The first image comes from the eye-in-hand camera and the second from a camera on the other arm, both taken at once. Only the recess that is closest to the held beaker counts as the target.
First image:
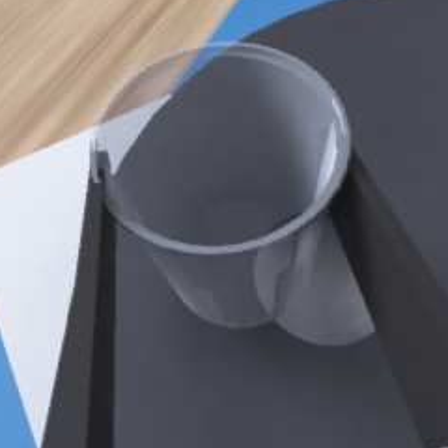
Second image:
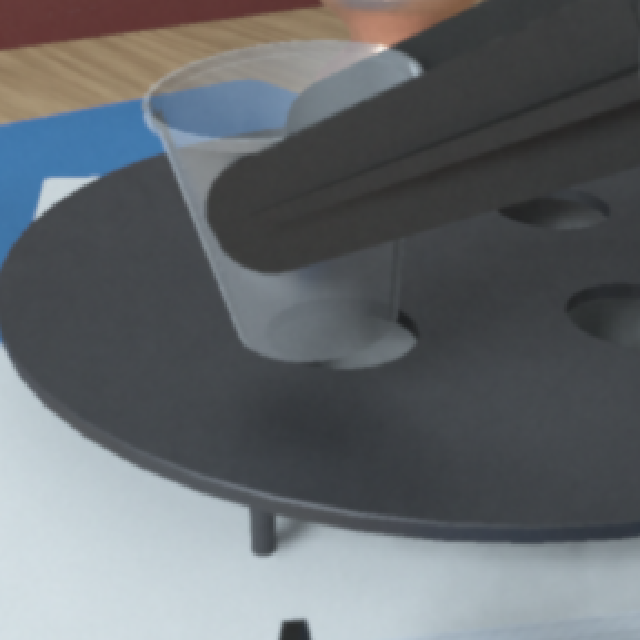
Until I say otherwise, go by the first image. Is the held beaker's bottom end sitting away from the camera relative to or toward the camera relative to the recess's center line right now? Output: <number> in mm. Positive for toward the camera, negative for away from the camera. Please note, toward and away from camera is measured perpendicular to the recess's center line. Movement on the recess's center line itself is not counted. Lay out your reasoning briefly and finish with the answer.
The first image: leading end at [239, 259], recess at [322, 273]
The second image: leading end at [317, 317], recess at [342, 331]
Let g be the gap along the axis, d the offset away from the first image's camera, and s the offset to the right in the first image
s ≈ -21.0 mm
In the first image it looks -3.2 mm out along the axis: 0.41 g + 0.9 d + 0.12 s = -3.2
In the second image it looks 2.9 mm out along the axis: 0.89 g + 0.25 d + 0.39 s = 2.9
Solving: g = 14.5 mm, d = -7.4 mm
Final answer: 7.4
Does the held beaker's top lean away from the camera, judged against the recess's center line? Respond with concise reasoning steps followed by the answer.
Leading end at [239, 259]
30 mm back along its center line: [226, 190]
If it were straight, that would be at [241, 199]
The difference has a component of 6.8 px away from the camera
At about 4.18 px/mm, that's 6.8 / 4.18 = 1.6 mm
Its top leans asin(1.6 / 30) = 3° that way, so its leading end points toward the camera
Final answer: Yes
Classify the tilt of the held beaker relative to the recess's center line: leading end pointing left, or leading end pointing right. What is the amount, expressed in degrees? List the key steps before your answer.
Leading end at [239, 259]
30 mm back along its center line: [226, 190]
If it were straight, that would be at [241, 199]
The difference has a component of 17.1 px left
At about 4.66 px/mm, that's 17.1 / 4.66 = 3.7 mm
Its top leans asin(3.7 / 30) = 7° that way, so its leading end points right
Final answer: 7 degrees right
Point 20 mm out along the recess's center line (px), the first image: [331, 239]
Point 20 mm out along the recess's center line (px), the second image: [342, 252]
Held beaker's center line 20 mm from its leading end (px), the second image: [305, 231]
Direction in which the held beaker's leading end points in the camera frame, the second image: [0.07, 0.80, 0.59]
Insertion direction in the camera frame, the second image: [-0.04, 0.85, 0.53]
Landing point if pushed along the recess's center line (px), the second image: [318, 377]
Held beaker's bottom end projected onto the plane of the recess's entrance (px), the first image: [238, 283]
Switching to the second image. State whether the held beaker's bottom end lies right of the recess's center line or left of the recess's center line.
Left
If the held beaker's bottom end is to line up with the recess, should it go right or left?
Right
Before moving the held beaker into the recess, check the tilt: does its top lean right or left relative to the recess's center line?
Left
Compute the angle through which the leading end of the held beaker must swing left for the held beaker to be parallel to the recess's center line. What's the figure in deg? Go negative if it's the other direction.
6
